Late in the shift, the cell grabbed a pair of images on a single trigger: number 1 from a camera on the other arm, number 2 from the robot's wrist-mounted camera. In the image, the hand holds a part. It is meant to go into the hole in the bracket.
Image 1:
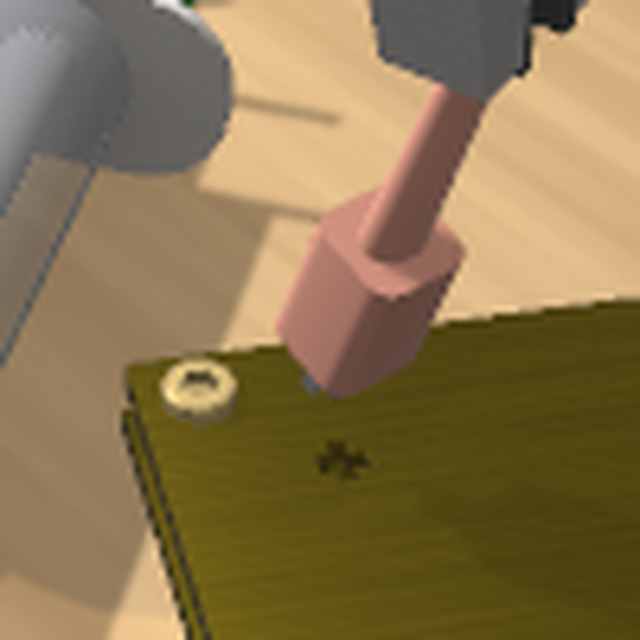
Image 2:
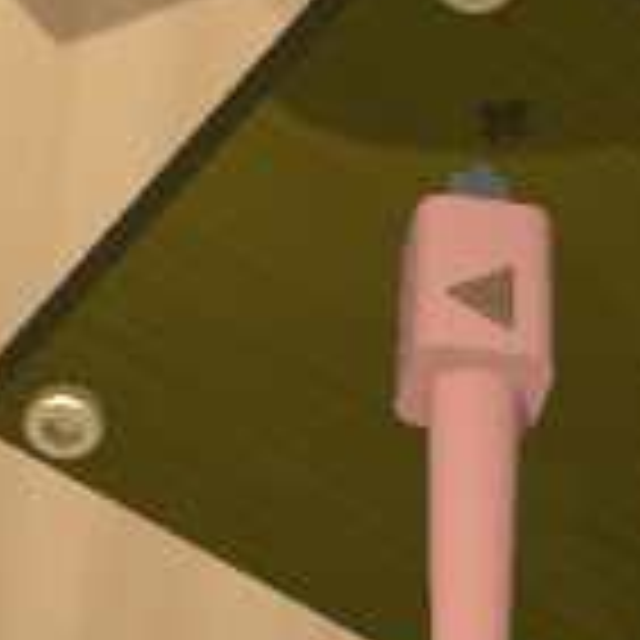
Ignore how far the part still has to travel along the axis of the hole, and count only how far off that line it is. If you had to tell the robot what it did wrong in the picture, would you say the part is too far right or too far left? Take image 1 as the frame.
I'd say it's too far left.

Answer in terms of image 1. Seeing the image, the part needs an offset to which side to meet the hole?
The right

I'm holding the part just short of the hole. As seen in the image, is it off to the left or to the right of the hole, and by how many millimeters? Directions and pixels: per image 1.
To the left, 2 mm

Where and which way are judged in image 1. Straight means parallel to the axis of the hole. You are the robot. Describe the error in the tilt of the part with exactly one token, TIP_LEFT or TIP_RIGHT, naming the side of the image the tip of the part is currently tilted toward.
TIP_LEFT

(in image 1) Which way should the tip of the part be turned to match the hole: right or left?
Right

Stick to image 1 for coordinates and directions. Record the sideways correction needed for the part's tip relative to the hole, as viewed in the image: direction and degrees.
Right, 12°

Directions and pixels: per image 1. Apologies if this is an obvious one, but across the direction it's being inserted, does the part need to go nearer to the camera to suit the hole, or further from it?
further

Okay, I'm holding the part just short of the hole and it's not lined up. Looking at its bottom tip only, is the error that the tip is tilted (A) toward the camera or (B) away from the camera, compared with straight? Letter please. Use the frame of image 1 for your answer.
B

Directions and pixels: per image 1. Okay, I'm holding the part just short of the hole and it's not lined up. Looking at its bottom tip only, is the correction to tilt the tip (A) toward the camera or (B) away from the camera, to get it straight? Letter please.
A

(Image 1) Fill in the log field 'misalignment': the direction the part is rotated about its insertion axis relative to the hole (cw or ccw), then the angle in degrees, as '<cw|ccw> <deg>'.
ccw 26

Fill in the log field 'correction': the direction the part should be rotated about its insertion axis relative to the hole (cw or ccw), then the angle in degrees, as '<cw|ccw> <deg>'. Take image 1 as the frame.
cw 26
